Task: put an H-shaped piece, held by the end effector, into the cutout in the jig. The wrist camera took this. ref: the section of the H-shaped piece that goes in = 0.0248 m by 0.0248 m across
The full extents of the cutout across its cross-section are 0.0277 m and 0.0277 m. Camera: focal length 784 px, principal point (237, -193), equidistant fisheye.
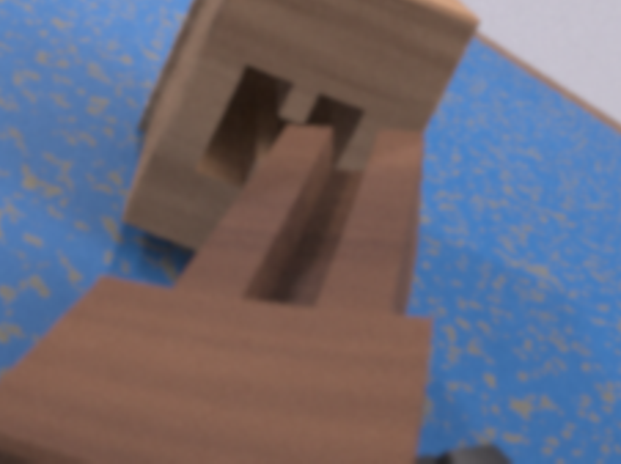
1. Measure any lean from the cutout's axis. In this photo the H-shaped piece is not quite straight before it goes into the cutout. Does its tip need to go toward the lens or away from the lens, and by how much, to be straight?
Toward the lens, 6°

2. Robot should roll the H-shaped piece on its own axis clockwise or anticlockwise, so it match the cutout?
clockwise

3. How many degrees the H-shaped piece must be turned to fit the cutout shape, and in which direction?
25° clockwise

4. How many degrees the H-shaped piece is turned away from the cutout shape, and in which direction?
25° counterclockwise

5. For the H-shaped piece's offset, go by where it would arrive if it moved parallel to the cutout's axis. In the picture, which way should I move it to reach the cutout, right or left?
left

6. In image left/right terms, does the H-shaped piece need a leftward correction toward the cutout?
Yes

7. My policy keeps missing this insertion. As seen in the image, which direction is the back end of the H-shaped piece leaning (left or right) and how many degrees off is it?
Left, 15 degrees

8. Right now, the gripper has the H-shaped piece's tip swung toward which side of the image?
Right

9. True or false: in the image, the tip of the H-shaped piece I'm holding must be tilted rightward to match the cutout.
False
